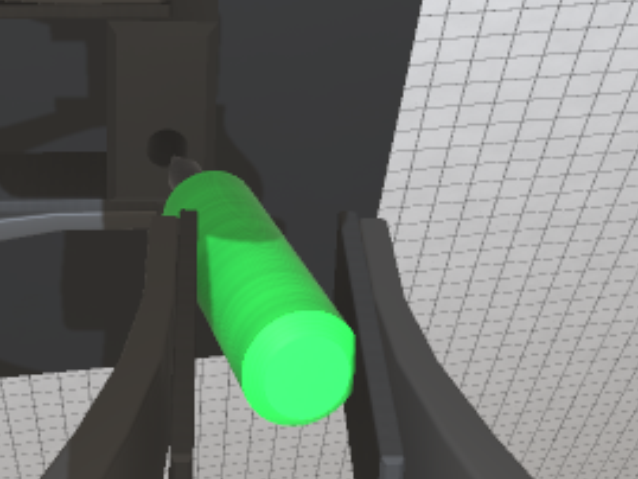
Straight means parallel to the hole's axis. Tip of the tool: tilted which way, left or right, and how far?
13° to the left
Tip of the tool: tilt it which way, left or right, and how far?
13° to the right
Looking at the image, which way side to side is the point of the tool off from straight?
Left
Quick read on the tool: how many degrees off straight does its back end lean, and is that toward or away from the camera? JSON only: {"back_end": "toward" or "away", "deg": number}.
{"back_end": "toward", "deg": 9}
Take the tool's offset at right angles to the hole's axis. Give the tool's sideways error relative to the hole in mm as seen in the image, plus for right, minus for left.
+1.2 mm
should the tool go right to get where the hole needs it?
no
